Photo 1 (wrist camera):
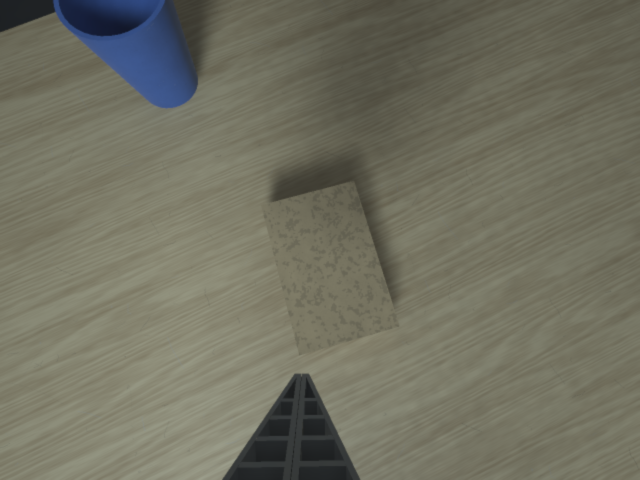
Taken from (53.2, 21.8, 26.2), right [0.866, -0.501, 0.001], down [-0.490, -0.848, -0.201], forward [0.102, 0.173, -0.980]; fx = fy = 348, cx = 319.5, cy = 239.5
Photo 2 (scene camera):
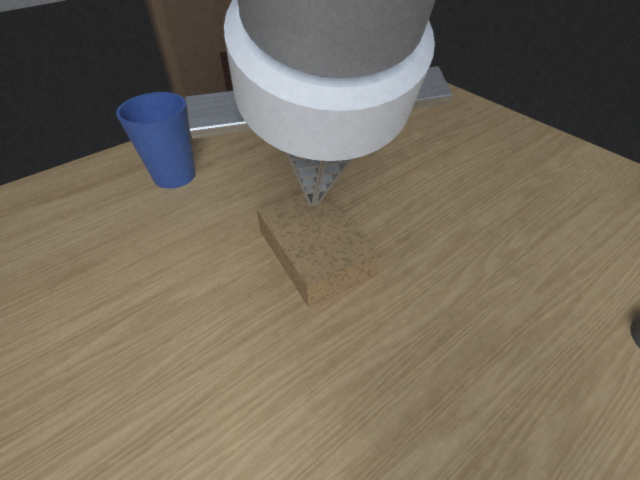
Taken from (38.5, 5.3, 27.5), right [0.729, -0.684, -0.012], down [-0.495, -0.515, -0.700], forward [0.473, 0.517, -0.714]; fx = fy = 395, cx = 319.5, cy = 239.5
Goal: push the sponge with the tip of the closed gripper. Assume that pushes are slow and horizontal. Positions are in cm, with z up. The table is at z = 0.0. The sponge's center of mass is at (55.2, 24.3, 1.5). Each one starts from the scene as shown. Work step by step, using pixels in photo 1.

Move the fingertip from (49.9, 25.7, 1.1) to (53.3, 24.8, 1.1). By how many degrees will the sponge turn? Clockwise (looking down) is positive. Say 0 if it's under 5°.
Center of mass: (327, 266)
Path: (253, 287) to (301, 274)
The line of the push goes through the center of mass.
That leaves almost no lever to turn it.
Answer: 0

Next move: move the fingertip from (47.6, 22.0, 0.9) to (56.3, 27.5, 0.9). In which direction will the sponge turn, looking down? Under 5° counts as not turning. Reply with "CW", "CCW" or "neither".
Center of mass: (327, 266)
Path: (249, 350) to (318, 223)
Looking along the push, its line passes 2.1 cm left of the center of mass.
Pushing on the left turns it clockwise.
Answer: CW

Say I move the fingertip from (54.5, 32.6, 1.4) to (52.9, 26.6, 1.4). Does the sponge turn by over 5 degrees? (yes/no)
Center of mass: (327, 266)
Path: (263, 176) to (284, 254)
Looking along the push, its line passes 2.8 cm right of the center of mass.
Pushing on the right turns it counterclockwise.
Answer: yes

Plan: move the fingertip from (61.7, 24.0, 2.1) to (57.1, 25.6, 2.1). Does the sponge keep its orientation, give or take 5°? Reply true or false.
Center of mass: (327, 266)
Path: (407, 223) to (341, 235)
Looking along the push, its line passes 1.9 cm right of the center of mass.
Pushing on the right turns it counterclockwise.
Answer: false

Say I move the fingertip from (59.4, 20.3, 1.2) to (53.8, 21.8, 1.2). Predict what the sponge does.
Center of mass: (327, 266)
Path: (405, 285) to (327, 307)
Looking along the push, its line passes 2.8 cm left of the center of mass.
Pushing on the left turns it clockwise.
Answer: It slides, and turns clockwise by about 35° (seen from above).

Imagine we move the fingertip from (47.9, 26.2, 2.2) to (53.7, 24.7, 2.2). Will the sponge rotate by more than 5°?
Center of mass: (327, 266)
Path: (220, 294) to (306, 270)
The line of the push goes through the center of mass.
That leaves almost no lever to turn it.
Answer: No
